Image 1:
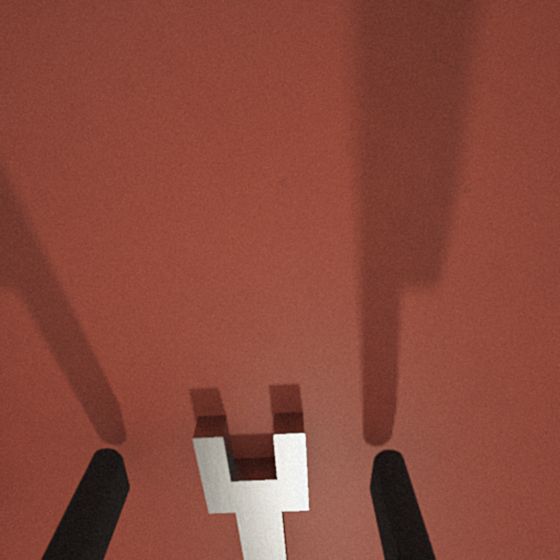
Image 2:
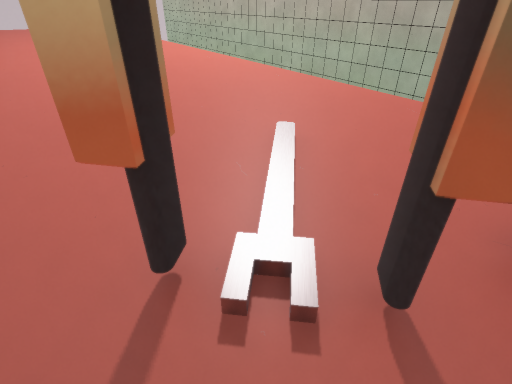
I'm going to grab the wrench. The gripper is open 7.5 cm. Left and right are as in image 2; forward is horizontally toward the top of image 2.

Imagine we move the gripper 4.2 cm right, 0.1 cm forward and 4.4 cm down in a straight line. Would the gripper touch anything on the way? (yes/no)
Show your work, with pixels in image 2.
Path of the gripper's tip: [275, 270] to [363, 335]
Height above the table: 0.8 cm to -3.5 cm
After 1.2 cm, a finger hits the table at [190, 287].
Answer: yes
